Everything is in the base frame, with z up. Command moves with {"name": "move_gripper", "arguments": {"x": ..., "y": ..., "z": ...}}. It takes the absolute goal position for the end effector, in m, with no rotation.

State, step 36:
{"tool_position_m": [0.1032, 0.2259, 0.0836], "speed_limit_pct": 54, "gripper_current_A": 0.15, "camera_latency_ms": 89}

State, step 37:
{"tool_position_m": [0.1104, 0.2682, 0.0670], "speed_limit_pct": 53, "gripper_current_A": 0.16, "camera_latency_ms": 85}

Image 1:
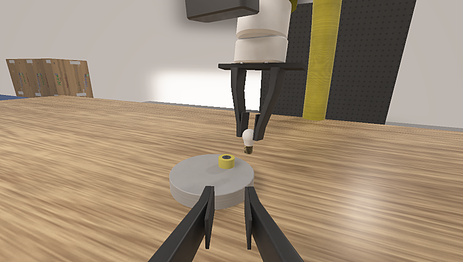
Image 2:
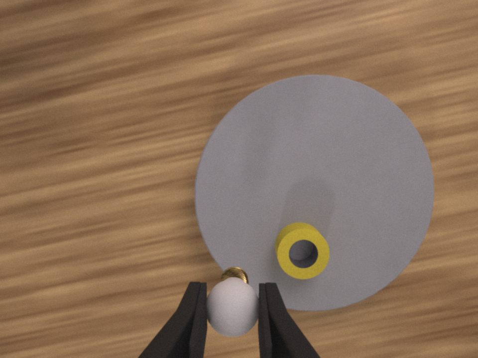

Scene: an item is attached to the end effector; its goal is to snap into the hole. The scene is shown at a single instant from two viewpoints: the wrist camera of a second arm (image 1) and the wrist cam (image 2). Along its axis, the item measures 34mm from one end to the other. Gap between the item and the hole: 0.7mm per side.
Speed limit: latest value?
53%
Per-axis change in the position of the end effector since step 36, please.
[0.0072, 0.0423, -0.0166]
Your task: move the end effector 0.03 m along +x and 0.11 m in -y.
{"name": "move_gripper", "arguments": {"x": 0.1404, "y": 0.1582, "z": 0.0670}}
